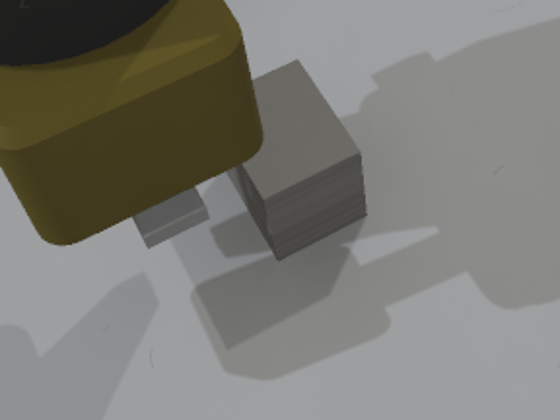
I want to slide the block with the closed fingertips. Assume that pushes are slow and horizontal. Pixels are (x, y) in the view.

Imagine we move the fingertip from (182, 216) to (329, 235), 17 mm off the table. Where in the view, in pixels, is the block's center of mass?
(288, 159)

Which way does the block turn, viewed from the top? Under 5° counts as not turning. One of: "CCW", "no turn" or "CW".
CCW
